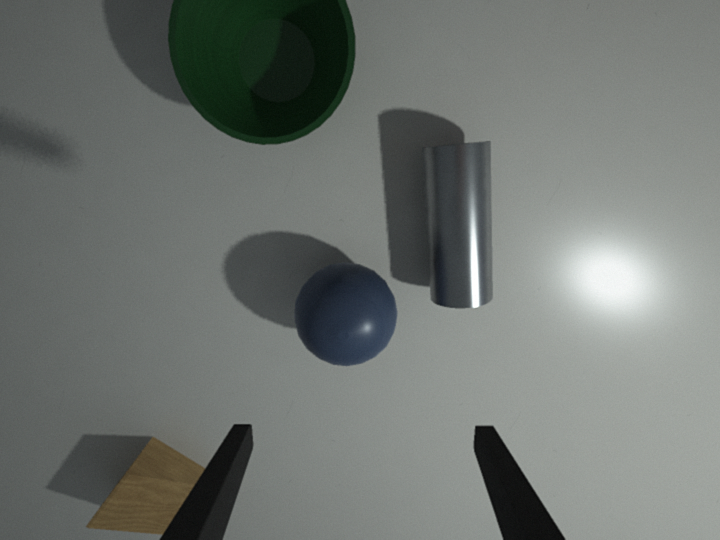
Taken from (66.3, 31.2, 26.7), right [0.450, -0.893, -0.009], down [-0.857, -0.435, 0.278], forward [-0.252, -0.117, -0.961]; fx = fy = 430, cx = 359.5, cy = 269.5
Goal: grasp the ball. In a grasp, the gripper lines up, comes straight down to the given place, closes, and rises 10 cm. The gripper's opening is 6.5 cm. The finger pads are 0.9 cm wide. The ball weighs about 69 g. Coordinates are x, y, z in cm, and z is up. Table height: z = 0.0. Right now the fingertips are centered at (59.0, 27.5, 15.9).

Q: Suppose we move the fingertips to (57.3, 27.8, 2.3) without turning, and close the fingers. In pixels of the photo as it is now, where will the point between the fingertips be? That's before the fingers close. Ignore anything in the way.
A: (346, 310)

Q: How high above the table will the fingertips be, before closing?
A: 2.3 cm

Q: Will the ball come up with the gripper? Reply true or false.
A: true

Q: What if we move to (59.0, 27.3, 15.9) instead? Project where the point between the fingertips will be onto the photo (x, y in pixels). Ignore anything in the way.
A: (369, 438)

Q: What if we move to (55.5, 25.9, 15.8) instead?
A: (356, 535)

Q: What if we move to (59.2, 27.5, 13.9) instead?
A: (365, 392)

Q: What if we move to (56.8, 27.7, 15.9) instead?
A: (323, 488)

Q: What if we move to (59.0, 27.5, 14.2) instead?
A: (363, 401)

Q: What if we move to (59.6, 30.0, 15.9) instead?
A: (293, 386)

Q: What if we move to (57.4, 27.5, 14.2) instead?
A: (341, 439)
